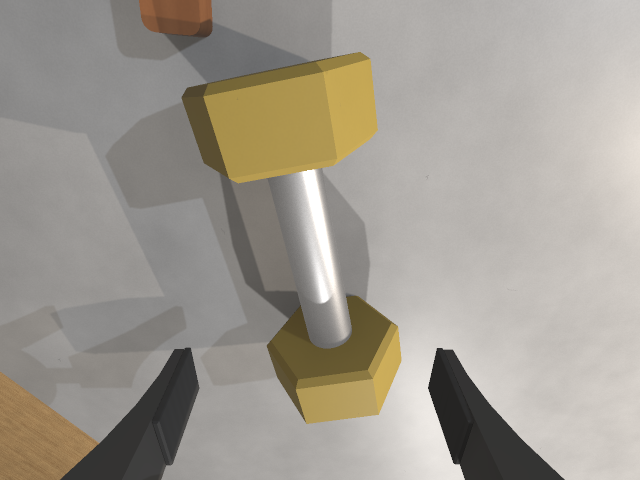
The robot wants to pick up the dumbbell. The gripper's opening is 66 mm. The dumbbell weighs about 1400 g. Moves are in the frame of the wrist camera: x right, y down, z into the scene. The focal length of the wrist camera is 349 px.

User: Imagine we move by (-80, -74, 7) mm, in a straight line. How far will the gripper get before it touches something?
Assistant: All the way

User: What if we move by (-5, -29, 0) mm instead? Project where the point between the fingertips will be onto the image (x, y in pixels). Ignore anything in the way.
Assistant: (298, 262)

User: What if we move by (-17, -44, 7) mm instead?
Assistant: (258, 211)
